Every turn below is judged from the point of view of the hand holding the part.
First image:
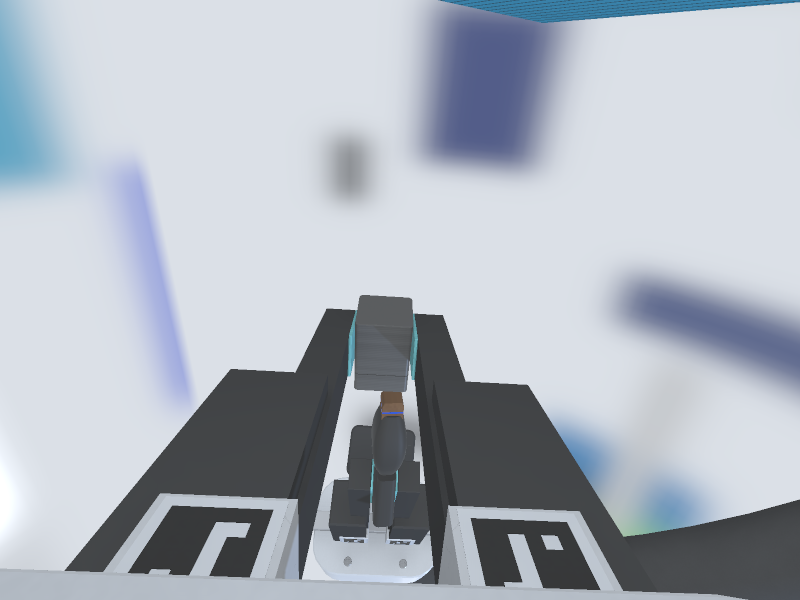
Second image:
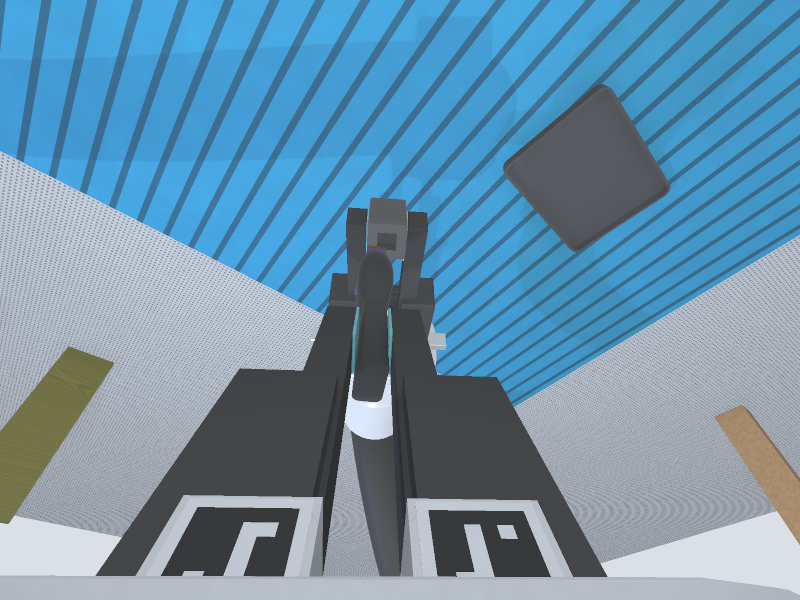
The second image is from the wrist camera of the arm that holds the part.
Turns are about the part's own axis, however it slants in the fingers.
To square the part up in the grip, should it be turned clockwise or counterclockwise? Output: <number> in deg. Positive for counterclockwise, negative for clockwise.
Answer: 6

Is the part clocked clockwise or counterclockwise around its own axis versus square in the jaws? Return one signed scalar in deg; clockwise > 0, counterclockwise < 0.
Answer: 6
